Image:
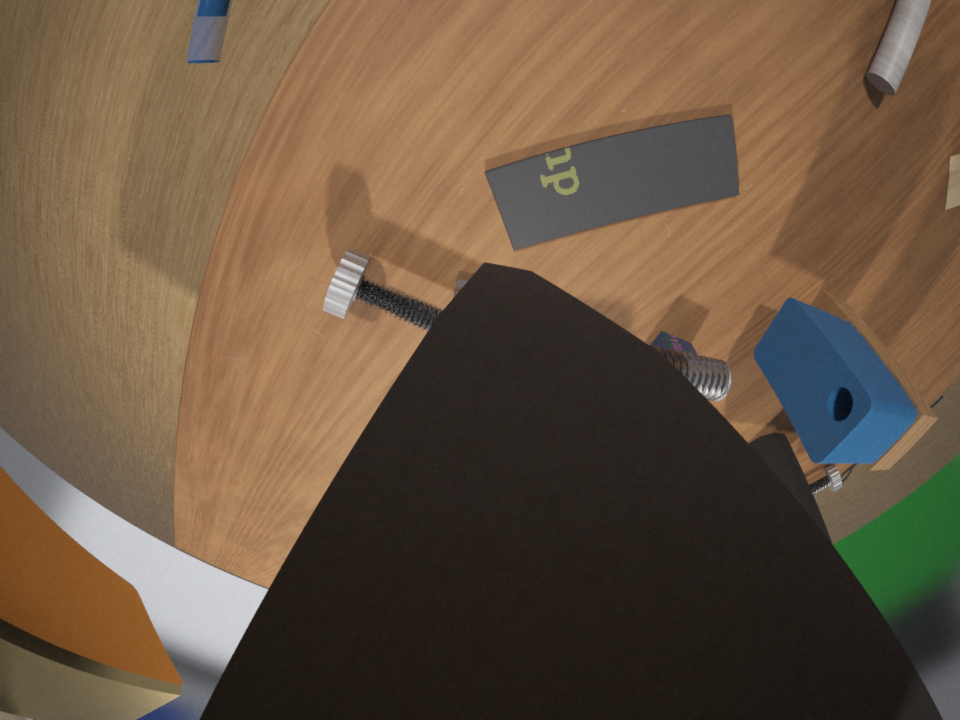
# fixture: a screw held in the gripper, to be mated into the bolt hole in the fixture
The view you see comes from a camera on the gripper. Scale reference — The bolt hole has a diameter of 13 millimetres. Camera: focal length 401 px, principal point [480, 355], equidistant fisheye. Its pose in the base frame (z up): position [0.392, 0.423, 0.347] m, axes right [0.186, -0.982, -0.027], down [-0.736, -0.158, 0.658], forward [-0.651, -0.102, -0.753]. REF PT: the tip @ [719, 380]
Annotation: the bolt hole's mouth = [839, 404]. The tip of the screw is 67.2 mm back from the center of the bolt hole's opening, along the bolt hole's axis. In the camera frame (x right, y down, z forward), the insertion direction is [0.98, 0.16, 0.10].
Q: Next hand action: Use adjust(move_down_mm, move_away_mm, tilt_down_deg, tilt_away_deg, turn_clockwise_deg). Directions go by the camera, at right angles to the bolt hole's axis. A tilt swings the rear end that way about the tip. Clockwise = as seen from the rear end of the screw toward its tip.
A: adjust(0.3, -0.1, 0, 0, 0)
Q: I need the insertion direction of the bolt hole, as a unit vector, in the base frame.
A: [0.00, -1.00, 0.00]
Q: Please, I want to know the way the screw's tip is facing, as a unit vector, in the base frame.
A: [0.00, -1.00, 0.00]
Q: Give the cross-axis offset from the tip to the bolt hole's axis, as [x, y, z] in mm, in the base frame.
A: [-0.2, 0.0, 0.2]
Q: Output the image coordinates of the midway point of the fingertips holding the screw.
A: [490, 331]
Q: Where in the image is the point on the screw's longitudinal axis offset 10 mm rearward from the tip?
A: [693, 375]
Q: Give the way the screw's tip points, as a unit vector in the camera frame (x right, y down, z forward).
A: [0.98, 0.16, 0.11]
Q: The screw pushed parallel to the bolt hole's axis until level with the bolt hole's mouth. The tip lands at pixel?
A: [839, 403]
